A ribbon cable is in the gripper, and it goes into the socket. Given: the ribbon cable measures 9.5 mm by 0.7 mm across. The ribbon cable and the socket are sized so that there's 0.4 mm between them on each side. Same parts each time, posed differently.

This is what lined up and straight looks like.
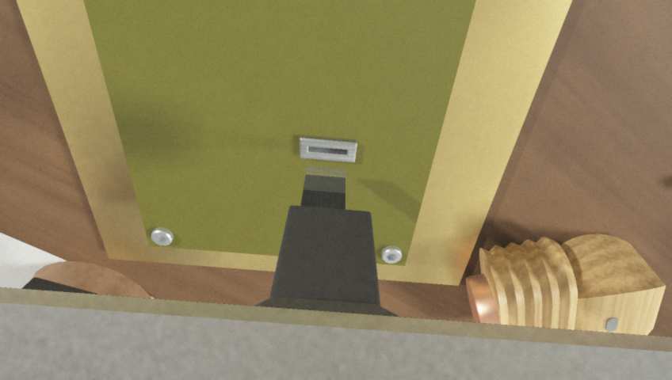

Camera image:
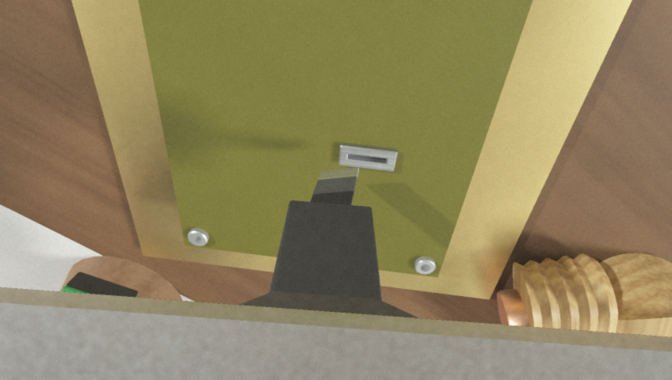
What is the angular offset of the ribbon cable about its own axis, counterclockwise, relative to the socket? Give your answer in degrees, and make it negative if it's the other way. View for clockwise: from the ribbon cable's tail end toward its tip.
17
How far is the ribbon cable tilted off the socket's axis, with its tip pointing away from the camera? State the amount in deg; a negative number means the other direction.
0
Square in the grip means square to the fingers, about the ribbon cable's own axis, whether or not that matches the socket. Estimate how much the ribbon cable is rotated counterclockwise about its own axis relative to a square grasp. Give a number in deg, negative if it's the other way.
17
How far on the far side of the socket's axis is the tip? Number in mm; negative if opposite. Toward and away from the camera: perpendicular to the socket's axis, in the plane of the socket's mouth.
-0.5
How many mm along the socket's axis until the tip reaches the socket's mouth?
7.5 mm

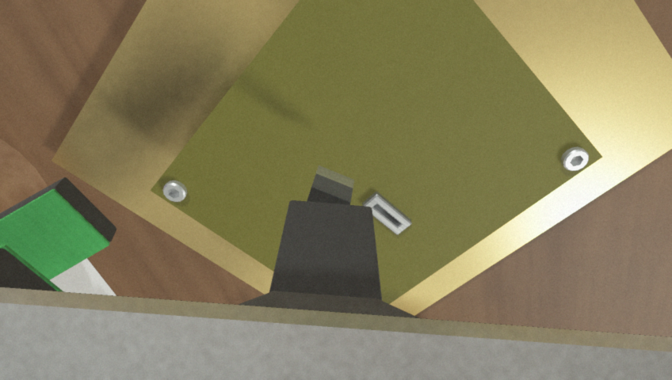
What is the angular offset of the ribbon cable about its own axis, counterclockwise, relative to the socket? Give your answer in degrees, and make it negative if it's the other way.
21
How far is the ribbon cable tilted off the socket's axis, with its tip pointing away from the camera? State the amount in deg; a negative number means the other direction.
-1
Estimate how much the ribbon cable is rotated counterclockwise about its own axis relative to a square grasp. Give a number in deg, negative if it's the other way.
-16
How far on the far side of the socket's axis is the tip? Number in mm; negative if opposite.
-20.1
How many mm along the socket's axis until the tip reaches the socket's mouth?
9.1 mm

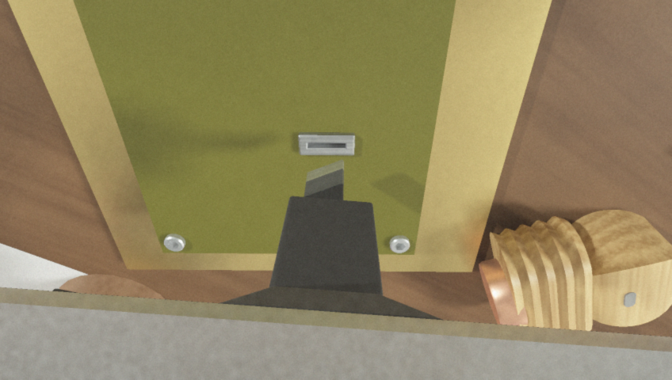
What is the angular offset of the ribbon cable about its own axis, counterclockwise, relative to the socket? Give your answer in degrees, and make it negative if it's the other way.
24
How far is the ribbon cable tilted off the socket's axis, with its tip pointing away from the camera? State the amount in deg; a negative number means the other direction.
0
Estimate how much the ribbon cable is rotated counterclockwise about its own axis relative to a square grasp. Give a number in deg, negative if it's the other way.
29
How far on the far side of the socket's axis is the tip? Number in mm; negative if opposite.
-0.1
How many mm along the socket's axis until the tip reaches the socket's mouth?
10.6 mm

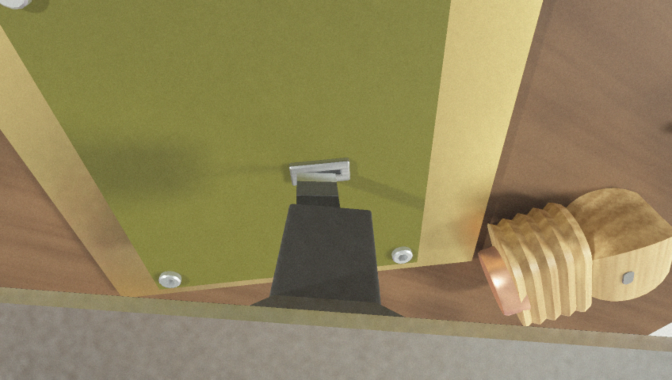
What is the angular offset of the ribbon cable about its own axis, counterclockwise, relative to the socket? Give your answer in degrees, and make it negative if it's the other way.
-8
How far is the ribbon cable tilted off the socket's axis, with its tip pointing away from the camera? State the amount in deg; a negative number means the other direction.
8
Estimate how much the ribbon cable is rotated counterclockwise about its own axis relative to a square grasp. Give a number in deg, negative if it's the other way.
0
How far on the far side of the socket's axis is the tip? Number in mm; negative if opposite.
-1.2
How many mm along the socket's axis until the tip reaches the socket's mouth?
1.2 mm

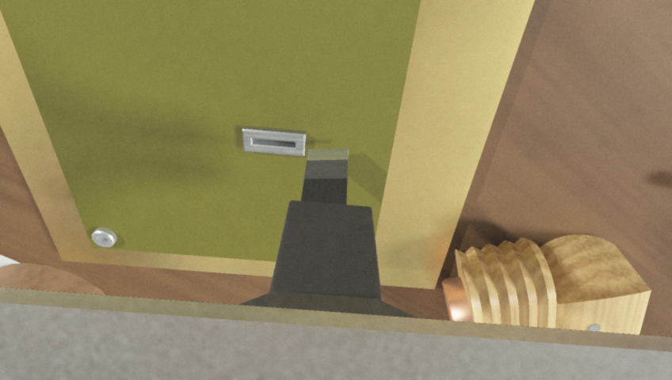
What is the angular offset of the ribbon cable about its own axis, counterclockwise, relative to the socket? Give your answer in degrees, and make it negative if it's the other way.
9
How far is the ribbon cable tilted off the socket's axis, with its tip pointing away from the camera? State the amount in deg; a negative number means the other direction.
-10
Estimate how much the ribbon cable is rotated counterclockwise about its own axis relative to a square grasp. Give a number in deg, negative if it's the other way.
9
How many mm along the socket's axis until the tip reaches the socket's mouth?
1.2 mm

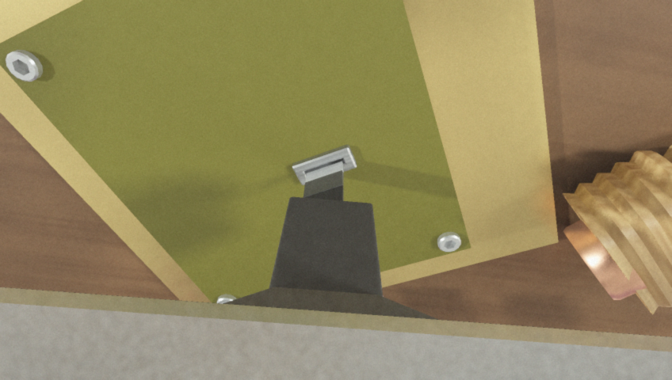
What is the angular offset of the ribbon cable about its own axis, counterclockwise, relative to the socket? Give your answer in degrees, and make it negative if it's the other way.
0
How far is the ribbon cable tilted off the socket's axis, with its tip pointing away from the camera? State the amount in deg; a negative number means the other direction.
0
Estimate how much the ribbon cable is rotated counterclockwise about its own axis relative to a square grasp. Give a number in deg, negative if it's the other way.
27
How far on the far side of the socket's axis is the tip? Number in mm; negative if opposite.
0.0
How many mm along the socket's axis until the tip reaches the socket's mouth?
0.3 mm

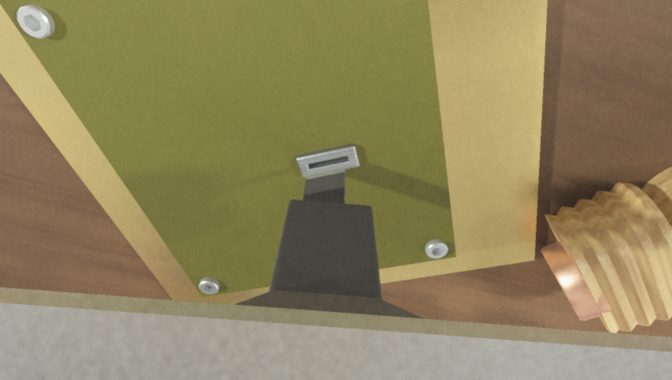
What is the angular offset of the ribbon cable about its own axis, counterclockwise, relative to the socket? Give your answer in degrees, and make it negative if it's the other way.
0
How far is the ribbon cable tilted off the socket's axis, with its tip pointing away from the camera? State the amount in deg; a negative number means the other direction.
0
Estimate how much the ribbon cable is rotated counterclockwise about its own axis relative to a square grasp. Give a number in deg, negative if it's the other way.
19
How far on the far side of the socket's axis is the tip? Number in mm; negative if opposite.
0.1
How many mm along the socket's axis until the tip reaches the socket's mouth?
2.0 mm
